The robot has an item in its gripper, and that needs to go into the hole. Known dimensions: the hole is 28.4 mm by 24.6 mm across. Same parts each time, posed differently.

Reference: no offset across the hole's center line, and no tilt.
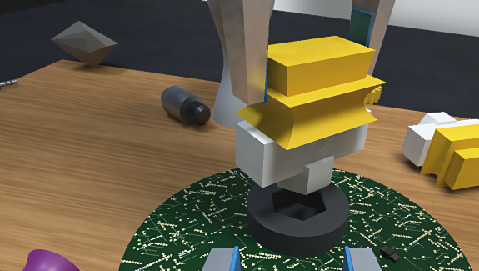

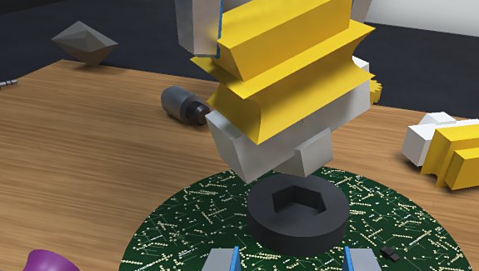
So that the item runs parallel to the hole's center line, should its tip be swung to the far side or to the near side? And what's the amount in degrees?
near side, 11.7°
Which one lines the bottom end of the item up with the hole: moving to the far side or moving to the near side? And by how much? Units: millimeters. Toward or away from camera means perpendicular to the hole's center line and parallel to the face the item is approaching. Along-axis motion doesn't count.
far side, 11.8 mm
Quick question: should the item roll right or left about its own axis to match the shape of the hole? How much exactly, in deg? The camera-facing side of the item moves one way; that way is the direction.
right, 2.4°
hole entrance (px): (298, 201)
